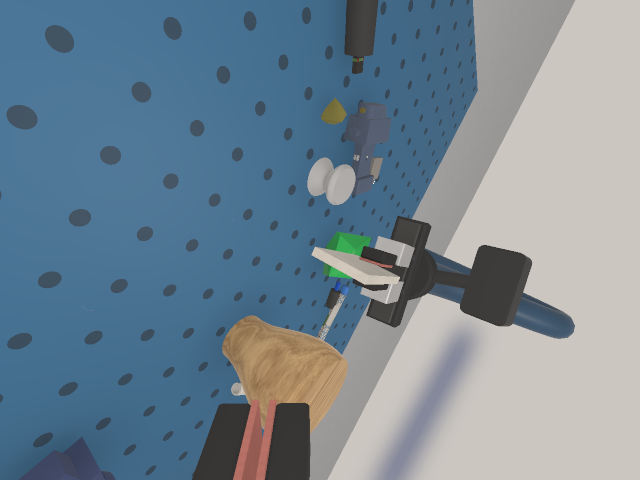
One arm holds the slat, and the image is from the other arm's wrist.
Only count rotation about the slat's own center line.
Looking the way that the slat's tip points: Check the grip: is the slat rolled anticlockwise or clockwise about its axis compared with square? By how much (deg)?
8° anticlockwise
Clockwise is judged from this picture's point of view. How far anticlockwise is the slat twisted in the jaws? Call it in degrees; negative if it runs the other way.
-8
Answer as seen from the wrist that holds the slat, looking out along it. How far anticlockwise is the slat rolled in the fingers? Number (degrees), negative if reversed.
+8
